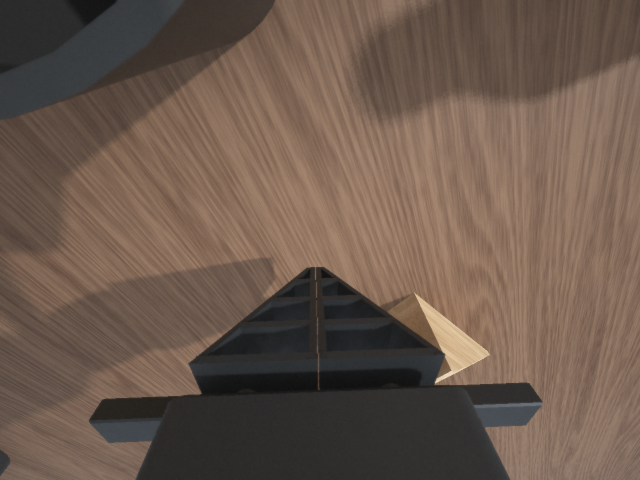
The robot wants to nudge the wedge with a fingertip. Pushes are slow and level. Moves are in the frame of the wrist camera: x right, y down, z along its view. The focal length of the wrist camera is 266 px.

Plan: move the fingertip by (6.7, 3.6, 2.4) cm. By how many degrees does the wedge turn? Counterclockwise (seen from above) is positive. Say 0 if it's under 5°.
-20

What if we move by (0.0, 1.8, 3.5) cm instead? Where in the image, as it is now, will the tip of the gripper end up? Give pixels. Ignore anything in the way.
(316, 302)

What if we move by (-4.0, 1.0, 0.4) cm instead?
(229, 300)

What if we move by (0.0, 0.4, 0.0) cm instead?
(315, 289)

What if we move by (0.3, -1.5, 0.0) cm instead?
(322, 246)

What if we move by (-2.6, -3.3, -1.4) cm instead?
(250, 201)
